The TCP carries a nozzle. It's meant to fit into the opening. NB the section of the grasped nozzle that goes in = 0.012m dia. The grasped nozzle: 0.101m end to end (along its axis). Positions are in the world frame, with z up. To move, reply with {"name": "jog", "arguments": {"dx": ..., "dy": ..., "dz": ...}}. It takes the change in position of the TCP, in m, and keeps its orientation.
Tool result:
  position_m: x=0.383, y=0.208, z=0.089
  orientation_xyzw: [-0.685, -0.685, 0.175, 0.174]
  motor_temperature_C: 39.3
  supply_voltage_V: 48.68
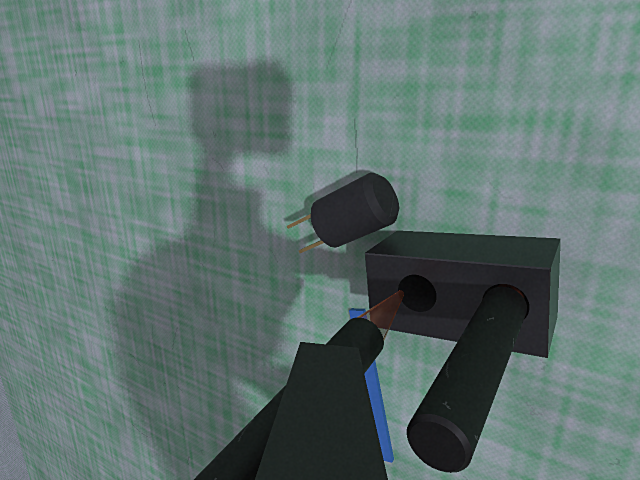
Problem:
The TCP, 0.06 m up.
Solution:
{"name": "jog", "arguments": {"dx": 0.000, "dy": 0.000, "dz": 0.060}}
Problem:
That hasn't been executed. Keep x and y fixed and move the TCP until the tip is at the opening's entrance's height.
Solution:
{"name": "jog", "arguments": {"dx": 0.000, "dy": 0.000, "dz": -0.004}}
